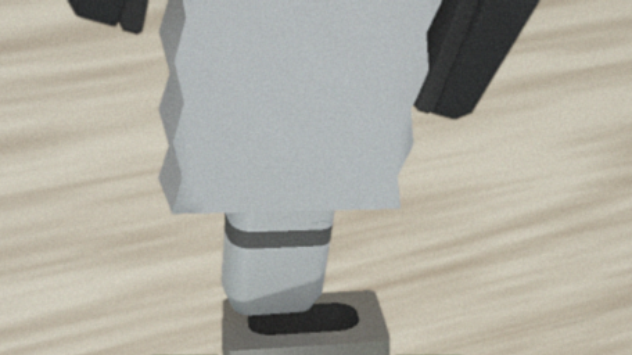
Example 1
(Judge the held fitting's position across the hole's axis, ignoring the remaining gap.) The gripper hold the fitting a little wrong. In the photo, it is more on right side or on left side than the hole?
Left side
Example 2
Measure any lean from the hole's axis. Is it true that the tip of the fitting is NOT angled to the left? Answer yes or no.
no
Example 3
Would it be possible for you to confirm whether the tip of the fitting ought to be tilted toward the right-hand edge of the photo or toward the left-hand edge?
It ought to be tilted toward the right-hand edge.
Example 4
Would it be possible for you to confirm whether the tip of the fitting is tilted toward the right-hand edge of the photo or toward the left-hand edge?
It is tilted toward the left-hand edge.
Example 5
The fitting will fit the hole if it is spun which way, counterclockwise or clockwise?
clockwise
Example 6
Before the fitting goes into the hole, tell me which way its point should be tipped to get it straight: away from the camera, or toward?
Toward
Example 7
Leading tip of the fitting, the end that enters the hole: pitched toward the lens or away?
Away
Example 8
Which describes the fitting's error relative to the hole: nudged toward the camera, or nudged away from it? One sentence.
It's nudged away from the camera.
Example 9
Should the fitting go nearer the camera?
Yes
